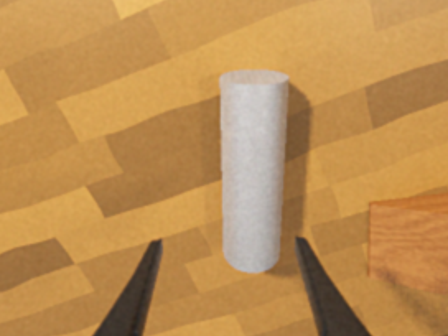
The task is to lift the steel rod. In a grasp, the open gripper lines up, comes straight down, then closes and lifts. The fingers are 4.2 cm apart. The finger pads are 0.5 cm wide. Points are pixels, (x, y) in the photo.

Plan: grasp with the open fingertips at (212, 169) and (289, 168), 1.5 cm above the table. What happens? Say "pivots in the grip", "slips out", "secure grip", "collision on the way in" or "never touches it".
secure grip
